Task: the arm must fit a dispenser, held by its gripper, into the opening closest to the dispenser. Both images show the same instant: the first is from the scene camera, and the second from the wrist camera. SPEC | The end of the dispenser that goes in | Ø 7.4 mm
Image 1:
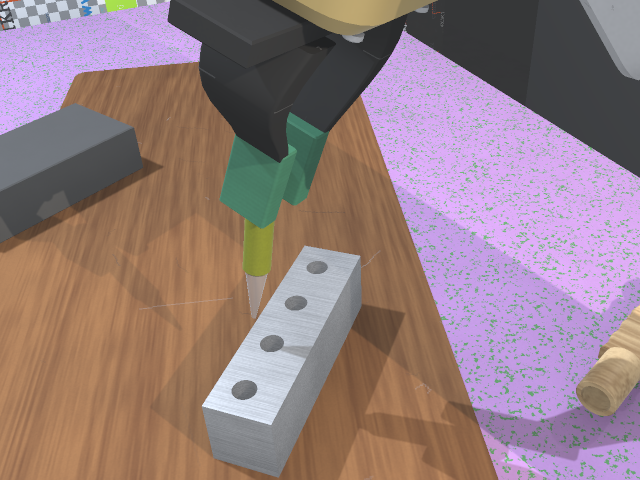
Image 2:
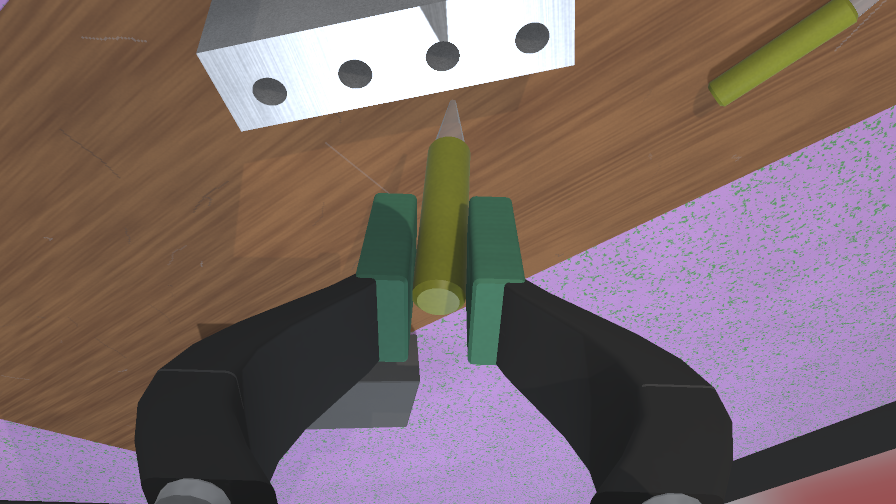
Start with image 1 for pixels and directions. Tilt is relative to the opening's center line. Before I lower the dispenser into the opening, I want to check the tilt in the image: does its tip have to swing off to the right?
Yes

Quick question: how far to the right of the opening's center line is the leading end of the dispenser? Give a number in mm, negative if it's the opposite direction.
-4.9

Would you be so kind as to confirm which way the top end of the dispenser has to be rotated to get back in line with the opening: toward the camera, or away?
Toward

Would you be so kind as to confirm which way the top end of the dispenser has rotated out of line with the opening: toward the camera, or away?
Away

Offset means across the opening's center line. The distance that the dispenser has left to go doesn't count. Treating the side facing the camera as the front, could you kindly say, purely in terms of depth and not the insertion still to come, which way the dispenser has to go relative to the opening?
Toward the front

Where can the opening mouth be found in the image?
(271, 343)

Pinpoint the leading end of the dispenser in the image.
(253, 317)

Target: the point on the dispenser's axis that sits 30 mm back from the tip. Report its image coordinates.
(258, 241)

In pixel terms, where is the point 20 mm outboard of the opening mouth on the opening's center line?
(266, 299)

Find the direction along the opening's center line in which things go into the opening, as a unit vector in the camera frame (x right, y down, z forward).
[0.05, 0.81, 0.59]

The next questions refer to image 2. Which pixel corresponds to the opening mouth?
(442, 56)

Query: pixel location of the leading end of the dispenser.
(452, 102)

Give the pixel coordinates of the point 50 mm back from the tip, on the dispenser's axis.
(441, 255)

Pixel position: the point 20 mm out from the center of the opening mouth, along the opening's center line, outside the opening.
(451, 108)

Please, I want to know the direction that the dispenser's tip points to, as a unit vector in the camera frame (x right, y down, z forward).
[0.05, -0.72, 0.69]

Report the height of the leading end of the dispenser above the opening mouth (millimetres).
11.2 mm

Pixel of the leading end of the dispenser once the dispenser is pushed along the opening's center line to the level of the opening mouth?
(448, 74)

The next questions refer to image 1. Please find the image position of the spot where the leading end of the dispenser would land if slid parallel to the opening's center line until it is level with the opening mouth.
(257, 341)

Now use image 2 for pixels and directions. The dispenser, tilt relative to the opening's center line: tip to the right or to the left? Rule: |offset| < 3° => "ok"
right

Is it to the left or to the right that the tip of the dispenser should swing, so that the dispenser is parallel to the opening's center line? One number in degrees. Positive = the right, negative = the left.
-7
